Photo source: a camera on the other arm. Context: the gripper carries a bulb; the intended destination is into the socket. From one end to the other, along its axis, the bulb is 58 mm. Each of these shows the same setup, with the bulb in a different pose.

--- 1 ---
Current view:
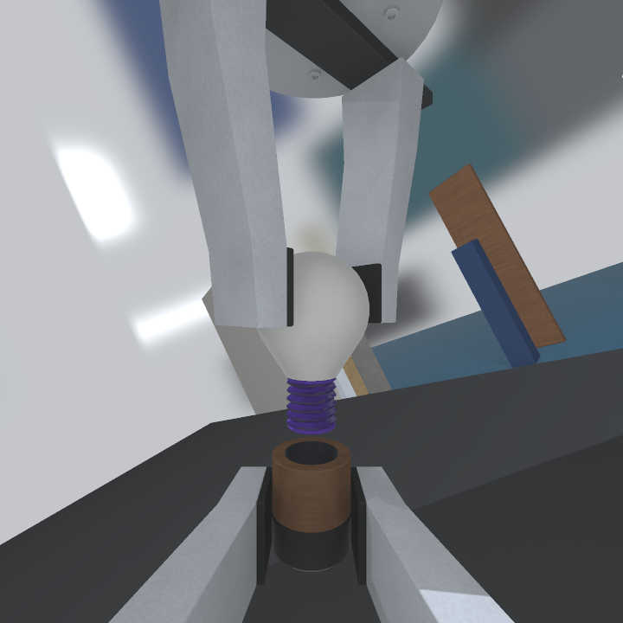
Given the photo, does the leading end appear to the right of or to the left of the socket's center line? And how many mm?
0.0 mm

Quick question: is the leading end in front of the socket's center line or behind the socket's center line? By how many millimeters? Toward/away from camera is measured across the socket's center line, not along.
0.0 mm
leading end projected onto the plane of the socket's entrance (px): (311, 452)

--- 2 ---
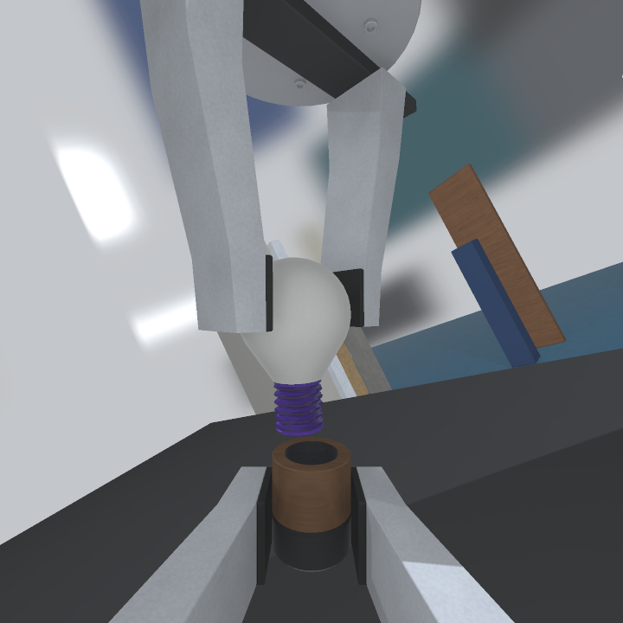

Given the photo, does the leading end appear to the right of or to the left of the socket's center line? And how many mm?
left, 4.0 mm

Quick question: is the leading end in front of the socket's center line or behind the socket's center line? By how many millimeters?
behind, 2.8 mm
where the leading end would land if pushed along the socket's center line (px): (299, 448)

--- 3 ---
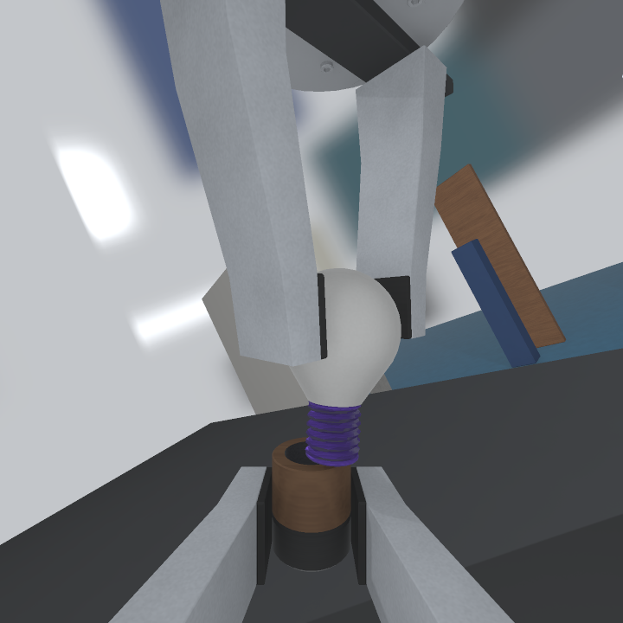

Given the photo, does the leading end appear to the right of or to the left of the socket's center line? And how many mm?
right, 6.6 mm

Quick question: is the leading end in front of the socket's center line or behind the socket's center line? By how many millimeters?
in front, 8.3 mm
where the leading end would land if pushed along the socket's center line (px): (331, 464)

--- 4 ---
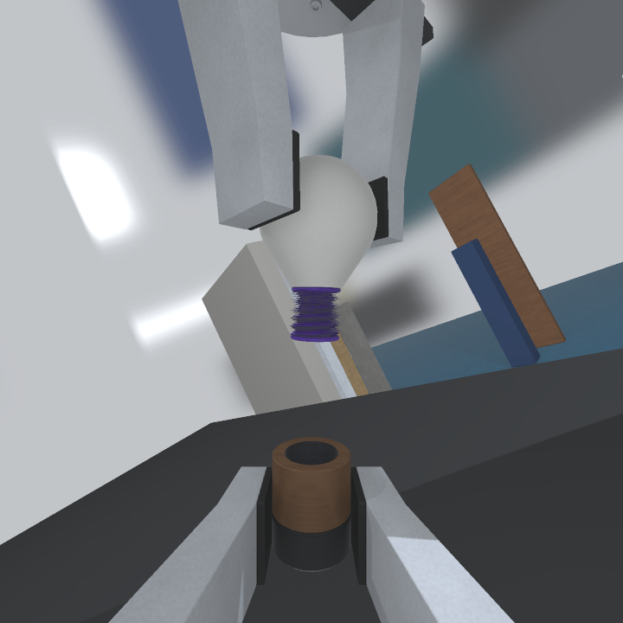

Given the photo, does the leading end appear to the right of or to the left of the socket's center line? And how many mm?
right, 1.1 mm

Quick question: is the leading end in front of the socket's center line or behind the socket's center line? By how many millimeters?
in front, 1.2 mm
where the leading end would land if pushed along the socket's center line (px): (314, 453)

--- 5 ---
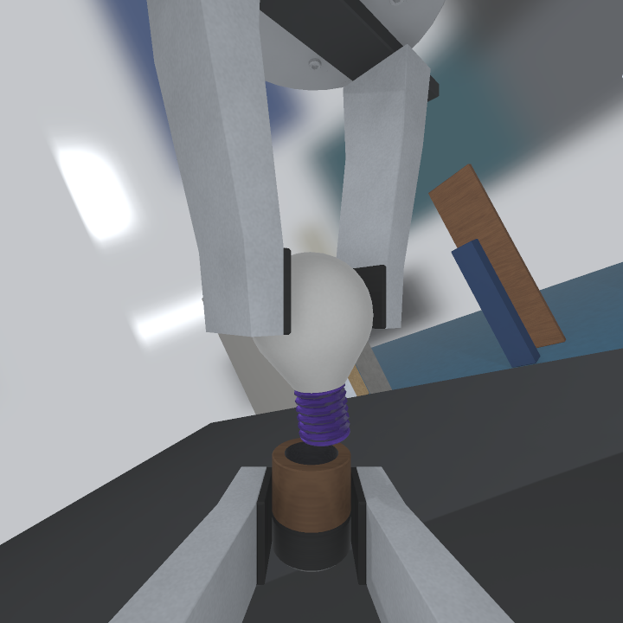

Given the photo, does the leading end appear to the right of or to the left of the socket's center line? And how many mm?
right, 4.5 mm

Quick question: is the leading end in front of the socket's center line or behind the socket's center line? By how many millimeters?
in front, 3.6 mm
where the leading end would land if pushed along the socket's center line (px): (325, 457)

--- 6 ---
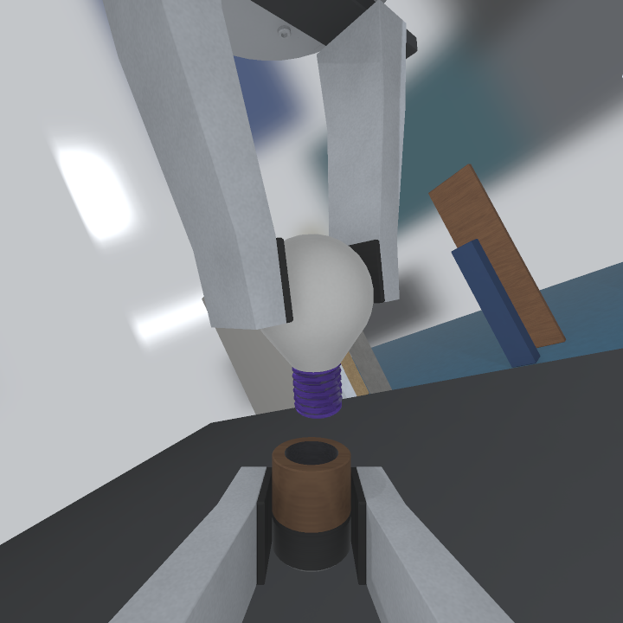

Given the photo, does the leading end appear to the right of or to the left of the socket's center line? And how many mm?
right, 2.4 mm

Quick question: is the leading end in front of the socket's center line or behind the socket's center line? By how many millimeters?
behind, 4.1 mm
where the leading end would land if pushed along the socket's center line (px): (318, 446)
